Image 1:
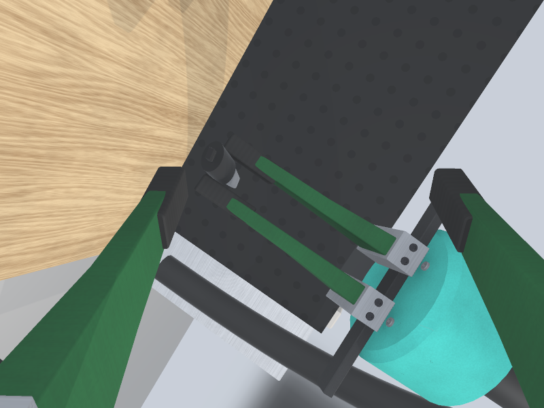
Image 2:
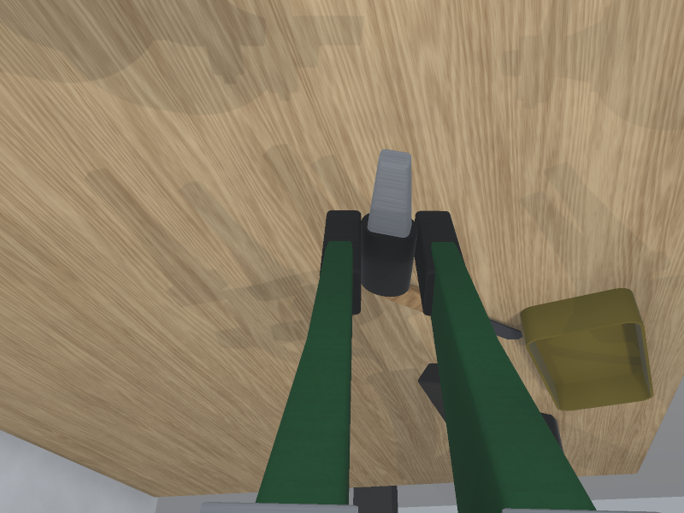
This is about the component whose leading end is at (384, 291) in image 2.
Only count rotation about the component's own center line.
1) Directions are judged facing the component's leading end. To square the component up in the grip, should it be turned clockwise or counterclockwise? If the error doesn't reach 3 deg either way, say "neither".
clockwise
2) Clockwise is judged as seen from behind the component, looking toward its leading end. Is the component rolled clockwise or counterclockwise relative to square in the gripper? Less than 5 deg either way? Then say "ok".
clockwise
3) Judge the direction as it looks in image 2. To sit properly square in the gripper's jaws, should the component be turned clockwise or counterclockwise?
counterclockwise
